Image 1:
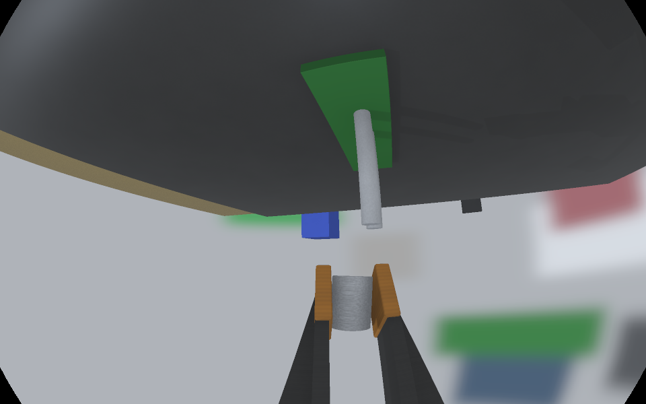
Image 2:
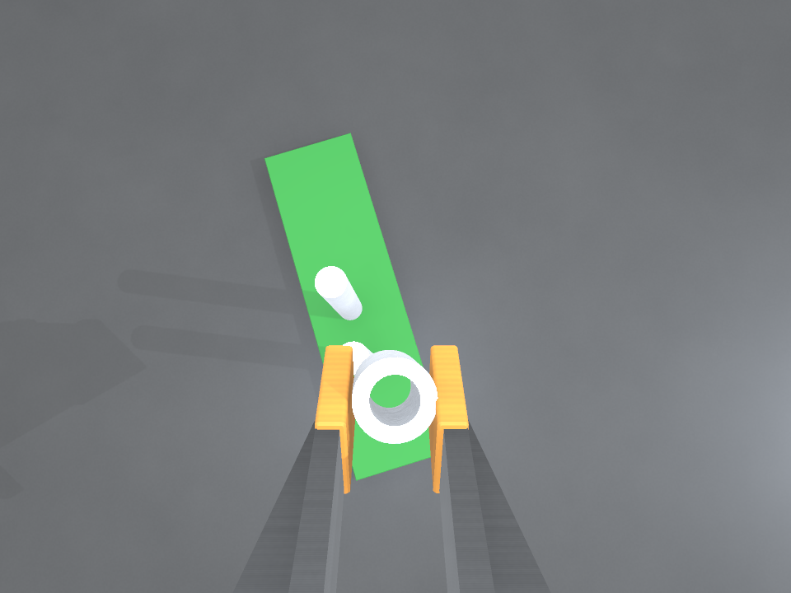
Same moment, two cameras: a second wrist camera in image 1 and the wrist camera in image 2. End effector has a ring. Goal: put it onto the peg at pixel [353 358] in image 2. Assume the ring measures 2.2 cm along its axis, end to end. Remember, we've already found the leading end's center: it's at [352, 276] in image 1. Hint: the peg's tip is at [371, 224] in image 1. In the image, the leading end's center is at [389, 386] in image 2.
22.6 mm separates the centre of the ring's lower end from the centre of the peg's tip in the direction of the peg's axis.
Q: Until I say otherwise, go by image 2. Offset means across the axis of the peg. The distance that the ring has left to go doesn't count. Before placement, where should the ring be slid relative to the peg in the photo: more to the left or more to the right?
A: It should be slid more to the left.
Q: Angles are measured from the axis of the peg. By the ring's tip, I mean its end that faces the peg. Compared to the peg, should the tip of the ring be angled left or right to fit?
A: Right.
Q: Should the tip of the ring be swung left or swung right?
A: It should be swung right.
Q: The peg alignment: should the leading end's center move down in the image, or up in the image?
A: Up
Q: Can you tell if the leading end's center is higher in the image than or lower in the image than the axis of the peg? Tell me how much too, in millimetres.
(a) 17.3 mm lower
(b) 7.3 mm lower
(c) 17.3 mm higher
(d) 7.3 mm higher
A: b
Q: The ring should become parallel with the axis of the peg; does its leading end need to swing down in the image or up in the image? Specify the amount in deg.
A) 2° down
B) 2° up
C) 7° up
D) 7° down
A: D
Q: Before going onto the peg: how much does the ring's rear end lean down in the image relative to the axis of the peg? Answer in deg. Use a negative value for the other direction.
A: 7
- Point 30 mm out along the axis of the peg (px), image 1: [373, 289]
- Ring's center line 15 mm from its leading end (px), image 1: [350, 311]
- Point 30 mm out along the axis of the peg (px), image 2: [341, 353]
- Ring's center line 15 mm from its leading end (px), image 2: [392, 395]
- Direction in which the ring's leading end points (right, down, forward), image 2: [-0.06, 0.02, 1.00]
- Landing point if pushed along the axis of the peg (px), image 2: [391, 385]
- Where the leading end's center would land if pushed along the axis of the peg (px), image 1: [350, 223]
